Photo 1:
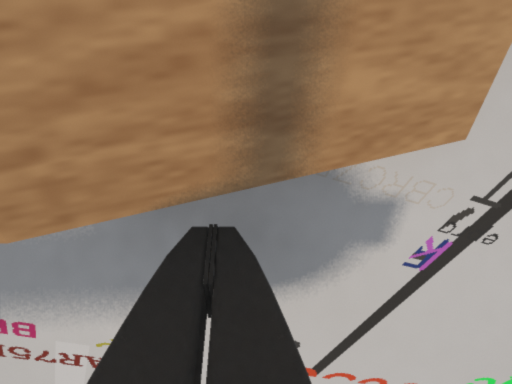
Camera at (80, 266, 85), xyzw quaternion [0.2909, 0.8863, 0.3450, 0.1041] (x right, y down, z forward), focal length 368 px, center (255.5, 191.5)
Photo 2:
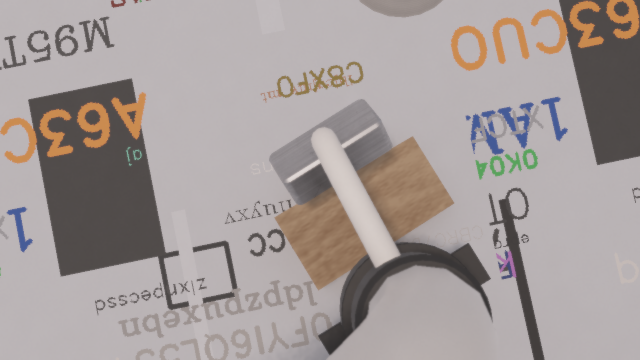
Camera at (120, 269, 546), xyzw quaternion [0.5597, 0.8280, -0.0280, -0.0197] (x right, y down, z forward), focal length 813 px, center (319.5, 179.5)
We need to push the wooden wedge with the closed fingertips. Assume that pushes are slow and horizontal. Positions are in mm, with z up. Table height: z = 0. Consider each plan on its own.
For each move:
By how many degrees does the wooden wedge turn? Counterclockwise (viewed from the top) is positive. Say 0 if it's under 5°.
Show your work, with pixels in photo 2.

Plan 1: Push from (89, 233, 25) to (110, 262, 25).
Center of mass: (346, 222)
Path: (285, 169) to (314, 217)
Looking along the push, its line passes 17 mm right of the center of mass.
Pushing on the right turns it counterclockwise.
Answer: 13

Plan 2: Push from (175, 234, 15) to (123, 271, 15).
Center of mass: (346, 222)
Path: (237, 294) to (319, 240)
The line of the push goes through the center of mass.
That leaves almost no lever to turn it.
Answer: 0

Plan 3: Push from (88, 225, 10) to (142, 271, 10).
Center of mass: (346, 222)
Path: (275, 165) to (308, 267)
Looking along the push, its line passes 33 mm right of the center of mass.
Pushing on the right turns it counterclockwise.
Answer: 39
